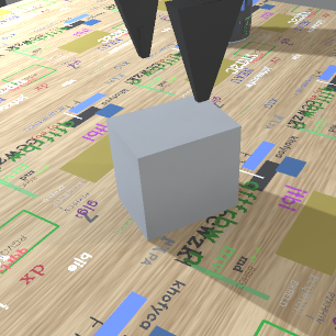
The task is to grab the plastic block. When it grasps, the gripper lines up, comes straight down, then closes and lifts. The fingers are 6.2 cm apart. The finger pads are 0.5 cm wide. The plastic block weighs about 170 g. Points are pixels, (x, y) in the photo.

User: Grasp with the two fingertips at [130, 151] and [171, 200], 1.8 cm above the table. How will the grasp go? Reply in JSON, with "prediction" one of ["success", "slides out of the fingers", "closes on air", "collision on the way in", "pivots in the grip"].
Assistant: {"prediction": "collision on the way in"}
